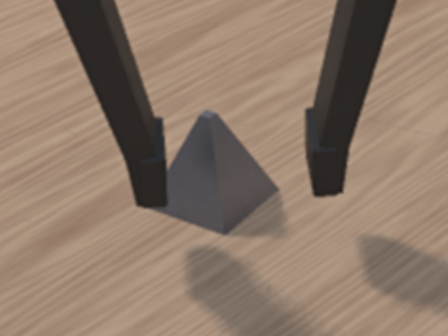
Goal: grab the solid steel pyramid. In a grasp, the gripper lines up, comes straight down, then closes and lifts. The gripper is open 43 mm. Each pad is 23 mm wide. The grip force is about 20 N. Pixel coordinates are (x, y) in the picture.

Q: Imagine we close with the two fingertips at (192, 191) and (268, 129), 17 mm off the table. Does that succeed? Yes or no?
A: Yes
